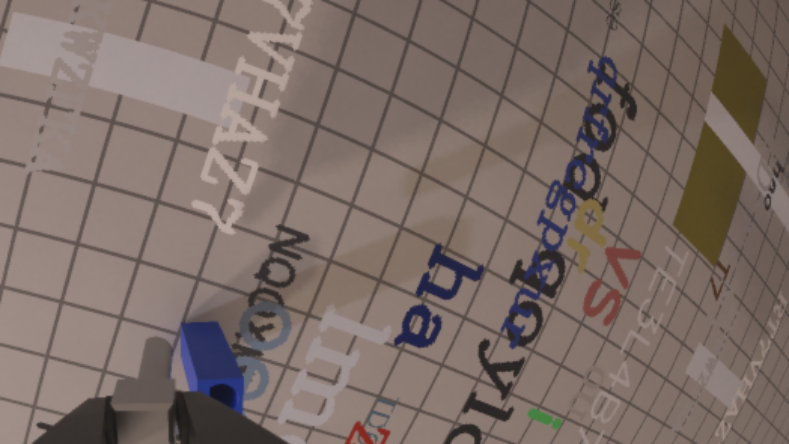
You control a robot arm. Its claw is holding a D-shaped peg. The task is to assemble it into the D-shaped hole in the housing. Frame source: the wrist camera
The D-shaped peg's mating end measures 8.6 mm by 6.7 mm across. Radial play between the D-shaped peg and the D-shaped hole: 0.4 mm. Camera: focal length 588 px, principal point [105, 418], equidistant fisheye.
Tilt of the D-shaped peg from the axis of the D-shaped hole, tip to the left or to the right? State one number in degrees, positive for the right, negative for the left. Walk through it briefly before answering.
Tip at [156, 351]
30 mm back along its center line: [147, 408]
If it were straight, that would be at [164, 406]
The difference has a component of 17.6 px to the left
At about 4.78 px/mm, that's 17.6 / 4.78 = 3.7 mm
Its tail end leans asin(3.7 / 30) = 7° that way, so its tip points to the right
So: 7
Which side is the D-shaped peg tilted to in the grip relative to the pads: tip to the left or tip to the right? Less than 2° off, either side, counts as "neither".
Right
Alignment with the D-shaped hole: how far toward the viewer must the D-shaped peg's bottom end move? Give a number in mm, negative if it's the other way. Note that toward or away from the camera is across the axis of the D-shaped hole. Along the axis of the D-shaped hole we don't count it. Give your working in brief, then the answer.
Tip at [156, 351], D-shaped hole at [220, 400]
Gap along the axis ≈ 0.5 mm
Pushed straight in, it lands at [156, 351]
Its miss has a component of 63.9 px toward the viewer
Scale that way ≈ 3.46 px/mm
Offset = 63.9 / 3.46 = 18.5 mm
So: -18.5
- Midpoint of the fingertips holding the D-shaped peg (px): [144, 406]
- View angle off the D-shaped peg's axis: 23°
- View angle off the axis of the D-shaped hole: 29°
